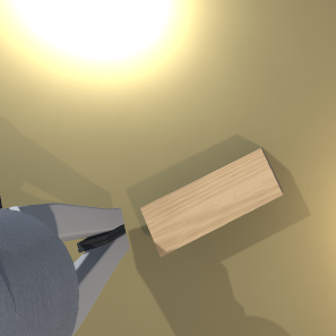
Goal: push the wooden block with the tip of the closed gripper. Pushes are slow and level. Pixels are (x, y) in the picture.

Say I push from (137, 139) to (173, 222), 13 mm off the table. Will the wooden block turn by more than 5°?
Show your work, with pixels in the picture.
In the picture, it goes mostly down.
The center of mass is at (215, 198).
The push's line passes left of the center of mass.
Pushing down, left of the center of mass, turns it counterclockwise.
Answer: Yes.
